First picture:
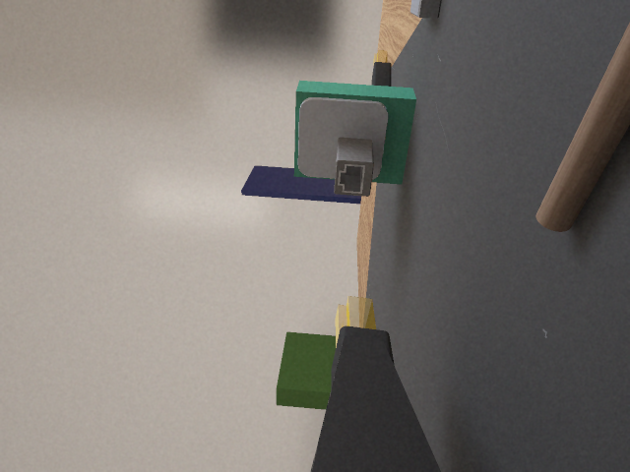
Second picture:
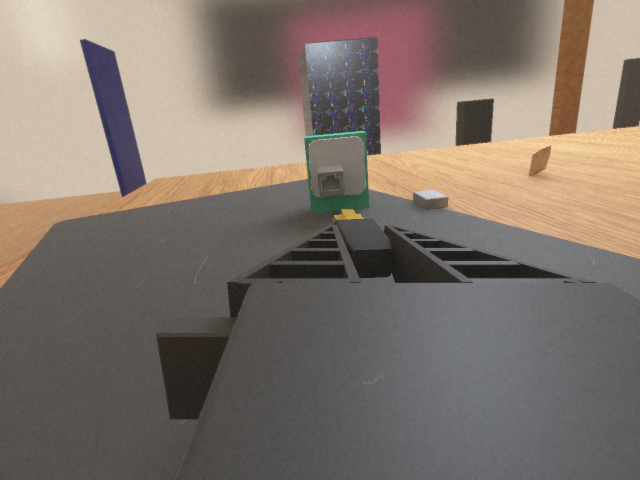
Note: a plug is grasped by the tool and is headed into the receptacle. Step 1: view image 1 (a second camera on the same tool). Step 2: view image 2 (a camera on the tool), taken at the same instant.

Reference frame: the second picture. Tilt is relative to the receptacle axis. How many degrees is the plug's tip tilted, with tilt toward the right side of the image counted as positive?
-6°
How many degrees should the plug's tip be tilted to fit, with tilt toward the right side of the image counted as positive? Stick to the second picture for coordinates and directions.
6°
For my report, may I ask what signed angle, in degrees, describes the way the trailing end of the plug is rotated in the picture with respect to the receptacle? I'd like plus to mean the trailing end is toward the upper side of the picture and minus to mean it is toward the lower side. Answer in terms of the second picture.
-2°
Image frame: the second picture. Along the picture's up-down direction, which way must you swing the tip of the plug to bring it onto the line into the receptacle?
Downward
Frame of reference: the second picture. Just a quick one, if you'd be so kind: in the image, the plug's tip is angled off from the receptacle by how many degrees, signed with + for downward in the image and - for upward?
-2°
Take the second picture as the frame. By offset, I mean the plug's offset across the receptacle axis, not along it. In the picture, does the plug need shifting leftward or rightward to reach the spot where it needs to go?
It needs shifting leftward.
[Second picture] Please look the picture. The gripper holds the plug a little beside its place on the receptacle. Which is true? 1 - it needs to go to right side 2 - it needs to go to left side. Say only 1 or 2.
2
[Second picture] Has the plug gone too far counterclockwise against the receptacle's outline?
No
